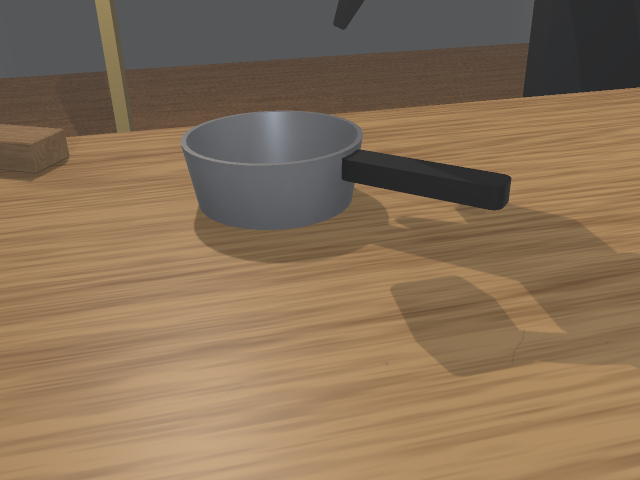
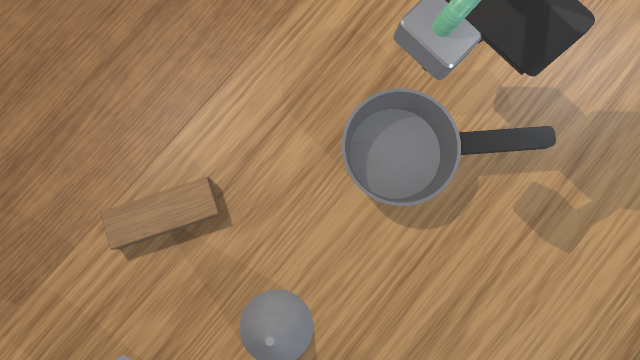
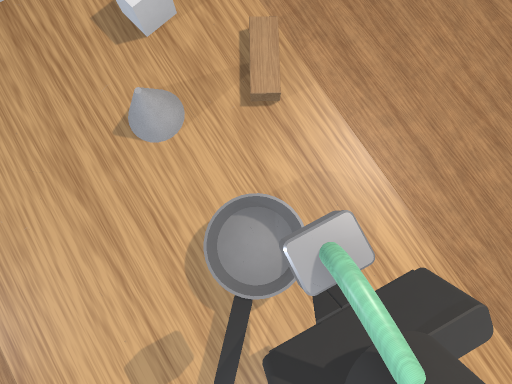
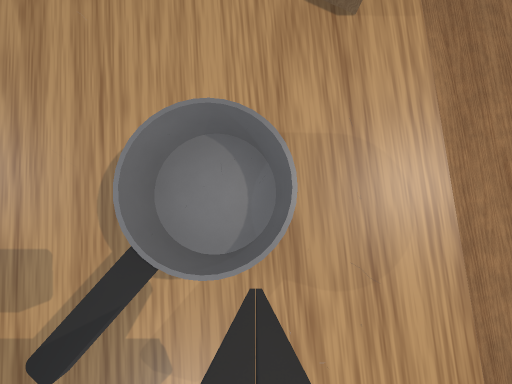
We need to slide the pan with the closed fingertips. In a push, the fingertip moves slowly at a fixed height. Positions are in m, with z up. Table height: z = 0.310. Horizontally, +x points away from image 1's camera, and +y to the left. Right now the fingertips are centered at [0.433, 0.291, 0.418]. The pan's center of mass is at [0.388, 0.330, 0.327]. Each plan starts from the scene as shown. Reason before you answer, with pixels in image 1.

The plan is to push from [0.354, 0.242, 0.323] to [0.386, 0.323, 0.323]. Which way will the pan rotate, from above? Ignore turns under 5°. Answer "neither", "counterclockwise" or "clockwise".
Center of mass: [284, 176]
Path: [418, 197] to [295, 181]
Looking along the push, its line passes 0.001 m right of the center of mass.
That leaves almost no lever to turn it.
Answer: neither

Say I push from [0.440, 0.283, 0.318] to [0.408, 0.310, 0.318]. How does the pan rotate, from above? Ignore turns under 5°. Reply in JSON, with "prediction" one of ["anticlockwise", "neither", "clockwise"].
Center of mass: [284, 176]
Path: [350, 161] to [313, 177]
Looking along the push, its line passes 0.002 m left of the center of mass.
That leaves almost no lever to turn it.
Answer: {"prediction": "neither"}

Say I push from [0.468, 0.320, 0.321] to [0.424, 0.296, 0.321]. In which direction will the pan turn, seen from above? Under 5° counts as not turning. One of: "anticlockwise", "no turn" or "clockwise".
Center of mass: [284, 176]
Path: [302, 147] to [333, 165]
Looking along the push, its line passes 0.048 m left of the center of mass.
Pushing on the left turns it clockwise.
Answer: clockwise

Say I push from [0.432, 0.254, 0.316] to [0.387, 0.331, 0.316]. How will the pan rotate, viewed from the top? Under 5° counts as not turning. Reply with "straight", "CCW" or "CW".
Center of mass: [284, 176]
Path: [388, 166] to [283, 191]
The line of the push goes through the center of mass.
That leaves almost no lever to turn it.
Answer: straight
